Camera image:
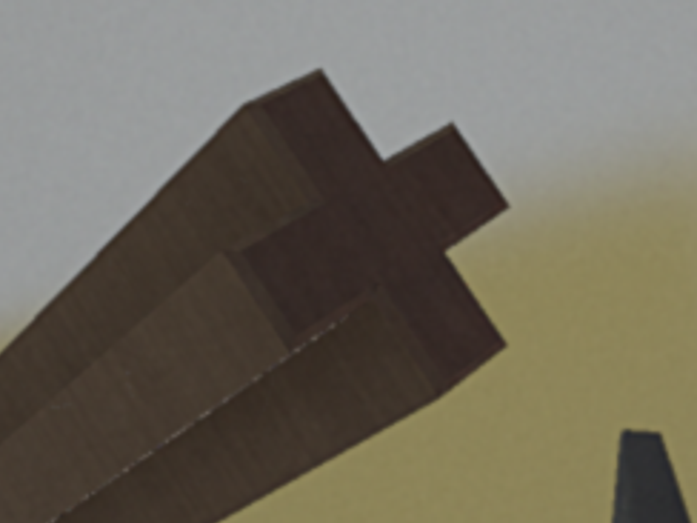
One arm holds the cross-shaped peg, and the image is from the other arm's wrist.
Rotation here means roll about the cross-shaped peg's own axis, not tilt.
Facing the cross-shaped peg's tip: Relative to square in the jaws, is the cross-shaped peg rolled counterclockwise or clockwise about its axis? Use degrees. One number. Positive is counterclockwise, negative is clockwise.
12
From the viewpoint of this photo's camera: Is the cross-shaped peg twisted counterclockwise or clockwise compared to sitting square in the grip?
counterclockwise
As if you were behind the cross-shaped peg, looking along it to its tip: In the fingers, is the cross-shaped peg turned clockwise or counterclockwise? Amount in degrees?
12 degrees clockwise
